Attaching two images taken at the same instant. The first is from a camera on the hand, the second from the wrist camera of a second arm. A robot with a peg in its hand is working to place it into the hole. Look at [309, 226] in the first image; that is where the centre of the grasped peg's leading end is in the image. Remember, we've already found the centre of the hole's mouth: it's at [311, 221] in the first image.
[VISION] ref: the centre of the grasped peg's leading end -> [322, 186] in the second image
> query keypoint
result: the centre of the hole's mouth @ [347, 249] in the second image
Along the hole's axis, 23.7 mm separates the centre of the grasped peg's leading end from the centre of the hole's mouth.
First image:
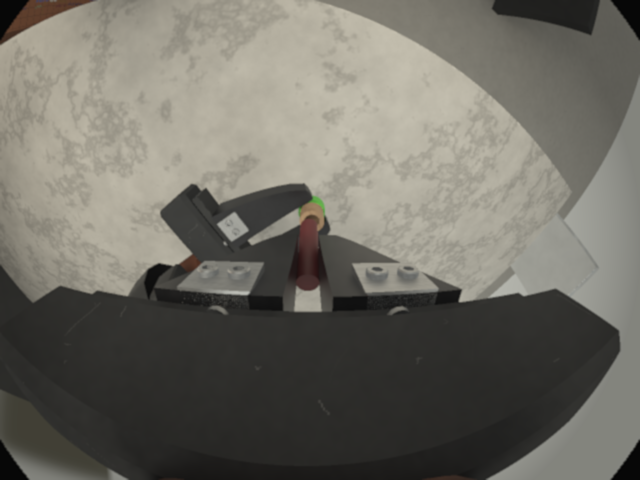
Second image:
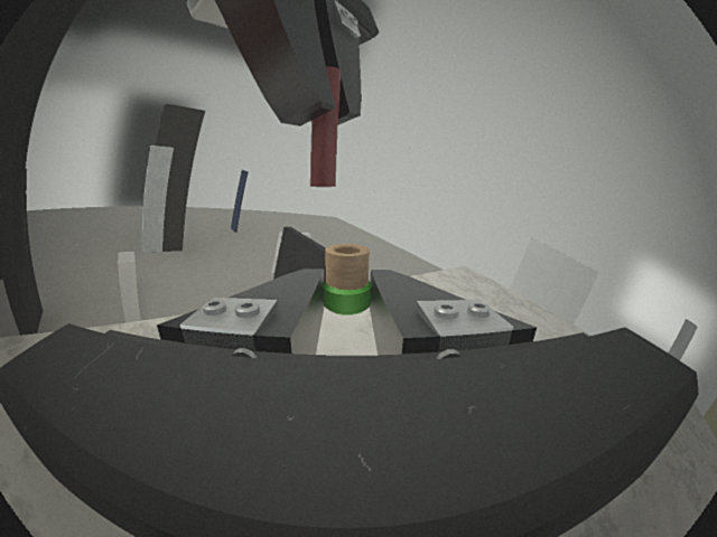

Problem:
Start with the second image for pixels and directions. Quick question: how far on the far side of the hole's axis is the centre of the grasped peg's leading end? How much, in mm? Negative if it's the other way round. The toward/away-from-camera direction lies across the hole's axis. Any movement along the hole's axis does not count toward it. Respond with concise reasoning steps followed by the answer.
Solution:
The second image: tip at [322, 186], hole at [347, 249]
The first image: tip at [309, 226], hole at [311, 221]
Let g be the gap along the axis, d the offset away from the second image's camera, and s the offset to the right in the second image
s ≈ -9.5 mm
In the second image it looks 23.7 mm out along the axis: 0.96 g + 0.28 d + 0.01 s = 23.7
In the first image it looks -1.7 mm across the axis (right is positive): 0.85 d + 0.53 s = -1.7
Solving: g = 23.6 mm, d = 3.9 mm
So: 3.9
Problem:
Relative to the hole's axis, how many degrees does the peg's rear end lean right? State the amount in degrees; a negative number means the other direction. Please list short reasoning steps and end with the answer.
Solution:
Tip at [322, 186]
30 mm back along its center line: [325, 108]
If it were straight, that would be at [324, 108]
The difference has a component of 0.9 px right
At about 2.71 px/mm, that's 0.9 / 2.71 = 0.3 mm
Its rear end leans asin(0.3 / 30) = 1° that way, so its tip points left
So: 1
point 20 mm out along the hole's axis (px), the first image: [312, 237]
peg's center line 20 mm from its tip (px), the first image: [308, 246]
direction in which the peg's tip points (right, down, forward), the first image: [-0.03, -0.57, 0.82]
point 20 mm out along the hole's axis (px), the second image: [348, 196]
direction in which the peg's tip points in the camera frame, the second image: [-0.04, 0.93, 0.37]
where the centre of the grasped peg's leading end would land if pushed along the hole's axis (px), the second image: [323, 246]
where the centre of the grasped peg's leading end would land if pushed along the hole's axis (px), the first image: [309, 208]
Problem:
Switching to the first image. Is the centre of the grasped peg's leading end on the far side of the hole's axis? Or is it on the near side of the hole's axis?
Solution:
near side
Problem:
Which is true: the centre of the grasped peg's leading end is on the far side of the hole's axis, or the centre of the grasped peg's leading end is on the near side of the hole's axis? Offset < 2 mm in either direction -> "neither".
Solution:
near side
